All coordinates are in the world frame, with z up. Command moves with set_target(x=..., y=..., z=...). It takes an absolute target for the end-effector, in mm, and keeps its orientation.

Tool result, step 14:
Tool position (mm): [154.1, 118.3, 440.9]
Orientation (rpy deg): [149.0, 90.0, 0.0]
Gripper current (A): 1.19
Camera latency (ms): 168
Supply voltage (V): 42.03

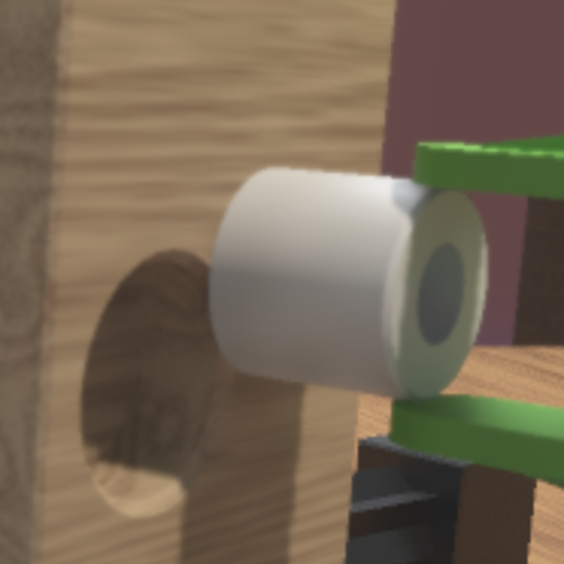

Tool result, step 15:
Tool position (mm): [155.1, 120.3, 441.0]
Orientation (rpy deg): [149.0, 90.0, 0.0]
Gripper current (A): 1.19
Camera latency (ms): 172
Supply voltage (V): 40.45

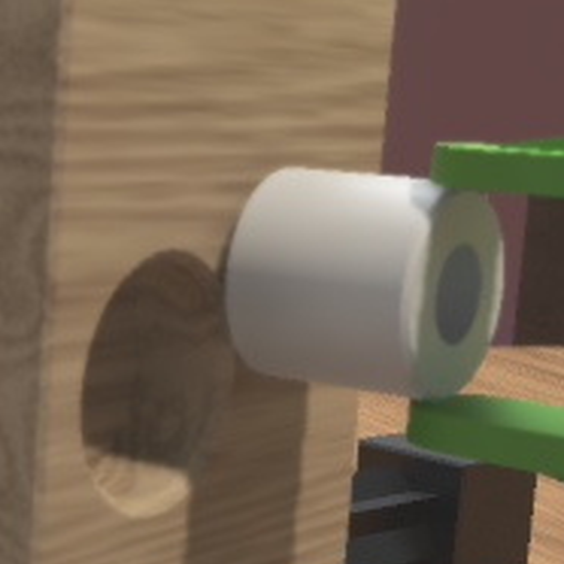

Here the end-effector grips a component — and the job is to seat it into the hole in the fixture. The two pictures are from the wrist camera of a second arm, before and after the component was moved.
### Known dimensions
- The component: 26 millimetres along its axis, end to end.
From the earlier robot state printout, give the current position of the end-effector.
[155.1, 120.3, 441.0]
